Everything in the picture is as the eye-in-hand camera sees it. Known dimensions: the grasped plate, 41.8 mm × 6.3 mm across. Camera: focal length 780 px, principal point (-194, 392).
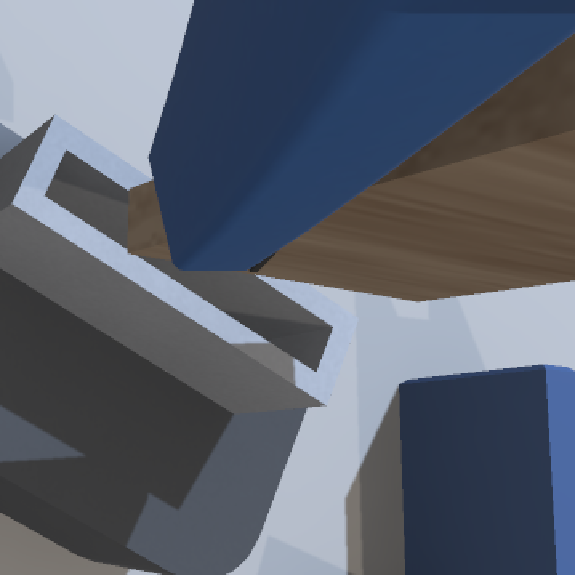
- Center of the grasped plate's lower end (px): (283, 250)
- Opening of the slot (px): (195, 264)
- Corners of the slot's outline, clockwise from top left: (66, 149), (333, 327), (316, 372), (44, 195)
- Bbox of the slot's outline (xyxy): [44, 149, 333, 372]
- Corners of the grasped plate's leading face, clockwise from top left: (127, 189), (416, 247), (415, 302), (125, 254)
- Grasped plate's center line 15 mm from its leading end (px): (441, 215)
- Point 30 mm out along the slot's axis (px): (451, 174)
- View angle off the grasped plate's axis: 52.7°
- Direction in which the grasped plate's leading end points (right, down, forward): [-0.35, 0.04, 0.94]
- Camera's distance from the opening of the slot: 10.7 cm
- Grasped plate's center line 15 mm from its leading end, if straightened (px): (427, 203)
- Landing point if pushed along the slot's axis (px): (196, 278)

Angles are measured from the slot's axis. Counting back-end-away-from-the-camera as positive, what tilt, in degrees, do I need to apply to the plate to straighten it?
-5.0 degrees

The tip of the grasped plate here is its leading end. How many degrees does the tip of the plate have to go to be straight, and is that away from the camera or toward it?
5.0°, away from the camera

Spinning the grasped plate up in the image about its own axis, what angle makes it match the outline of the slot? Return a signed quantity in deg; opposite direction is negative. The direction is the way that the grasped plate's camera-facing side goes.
25.4

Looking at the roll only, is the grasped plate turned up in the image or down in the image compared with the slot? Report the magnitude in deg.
25.4° down

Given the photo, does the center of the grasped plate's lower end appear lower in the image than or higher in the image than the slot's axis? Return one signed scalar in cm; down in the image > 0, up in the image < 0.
0.2

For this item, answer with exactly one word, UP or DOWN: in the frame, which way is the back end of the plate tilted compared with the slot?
DOWN

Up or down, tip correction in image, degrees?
Down 5.2°
